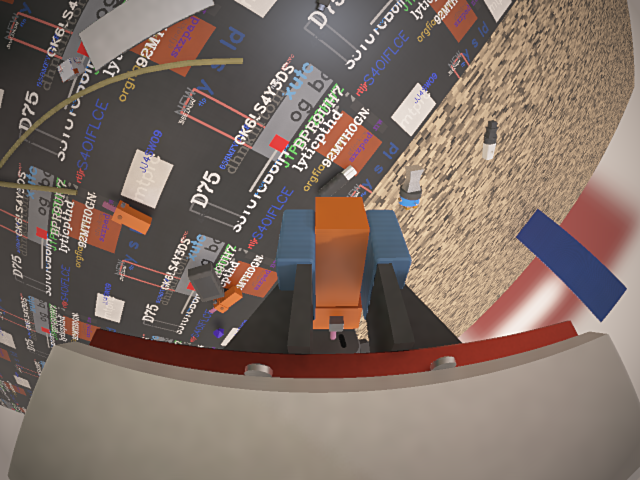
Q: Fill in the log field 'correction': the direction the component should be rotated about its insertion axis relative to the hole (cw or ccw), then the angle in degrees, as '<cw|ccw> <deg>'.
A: ccw 11

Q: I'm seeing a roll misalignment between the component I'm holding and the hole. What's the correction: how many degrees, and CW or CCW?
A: 11° CCW

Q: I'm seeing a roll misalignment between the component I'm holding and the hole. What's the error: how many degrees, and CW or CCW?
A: 11° CW

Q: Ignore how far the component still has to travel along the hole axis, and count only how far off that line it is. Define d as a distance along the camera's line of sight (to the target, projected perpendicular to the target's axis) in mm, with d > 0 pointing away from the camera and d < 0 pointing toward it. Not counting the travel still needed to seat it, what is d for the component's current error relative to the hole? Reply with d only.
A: -2

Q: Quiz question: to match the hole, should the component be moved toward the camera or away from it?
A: Away from it

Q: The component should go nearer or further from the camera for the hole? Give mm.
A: Further, 2 mm.

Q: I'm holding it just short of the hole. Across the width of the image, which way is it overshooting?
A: To the left.

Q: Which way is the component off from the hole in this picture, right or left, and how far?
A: Left, 5 mm

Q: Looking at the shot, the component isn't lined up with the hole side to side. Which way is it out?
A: Left
